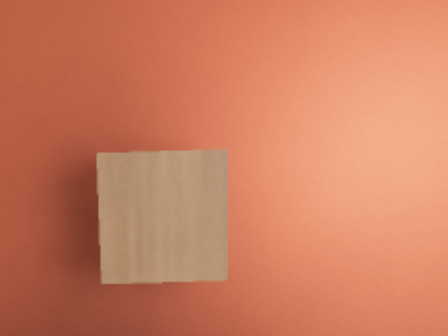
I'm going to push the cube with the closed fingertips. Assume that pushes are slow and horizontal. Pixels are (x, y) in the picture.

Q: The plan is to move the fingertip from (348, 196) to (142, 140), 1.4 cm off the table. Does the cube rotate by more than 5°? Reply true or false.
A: true
